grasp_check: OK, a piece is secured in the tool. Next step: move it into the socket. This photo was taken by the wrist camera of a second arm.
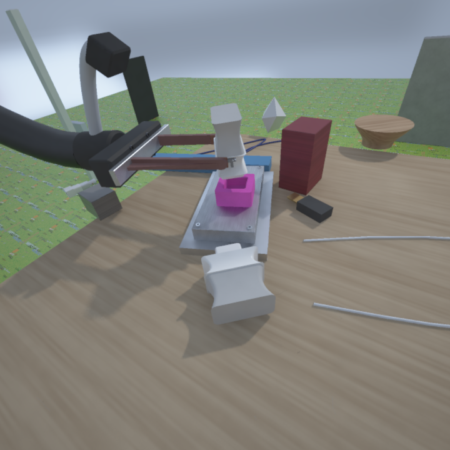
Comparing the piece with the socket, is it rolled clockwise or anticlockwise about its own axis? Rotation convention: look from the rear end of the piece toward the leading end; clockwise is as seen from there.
anticlockwise

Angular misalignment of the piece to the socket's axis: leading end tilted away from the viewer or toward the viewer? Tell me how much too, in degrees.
away, 2°

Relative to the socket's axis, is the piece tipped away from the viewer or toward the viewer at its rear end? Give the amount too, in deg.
toward, 2°

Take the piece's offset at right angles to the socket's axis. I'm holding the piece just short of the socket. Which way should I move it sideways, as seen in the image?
Right.

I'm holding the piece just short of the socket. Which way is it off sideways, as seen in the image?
Left.

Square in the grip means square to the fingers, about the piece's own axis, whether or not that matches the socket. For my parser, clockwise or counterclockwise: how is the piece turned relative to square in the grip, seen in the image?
counterclockwise

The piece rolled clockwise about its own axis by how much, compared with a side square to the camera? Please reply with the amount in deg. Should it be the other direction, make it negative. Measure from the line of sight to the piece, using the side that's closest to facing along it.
-2
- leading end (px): (231, 172)
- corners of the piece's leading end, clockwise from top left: (220, 169), (241, 166), (243, 176), (222, 179)
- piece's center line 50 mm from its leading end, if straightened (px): (228, 124)
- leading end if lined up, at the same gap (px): (234, 171)
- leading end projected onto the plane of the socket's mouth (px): (232, 183)
